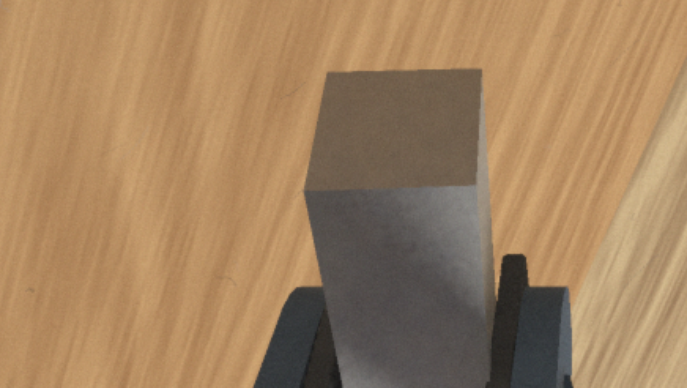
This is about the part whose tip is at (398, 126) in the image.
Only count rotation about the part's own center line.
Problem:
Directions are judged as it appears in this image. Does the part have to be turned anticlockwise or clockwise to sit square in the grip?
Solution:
clockwise

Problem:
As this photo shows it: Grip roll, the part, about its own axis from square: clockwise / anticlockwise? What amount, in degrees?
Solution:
5° anticlockwise

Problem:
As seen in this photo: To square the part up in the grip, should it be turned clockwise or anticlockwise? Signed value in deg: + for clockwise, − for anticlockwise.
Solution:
+5

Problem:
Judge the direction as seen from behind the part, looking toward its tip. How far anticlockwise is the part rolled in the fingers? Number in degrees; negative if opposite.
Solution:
-5
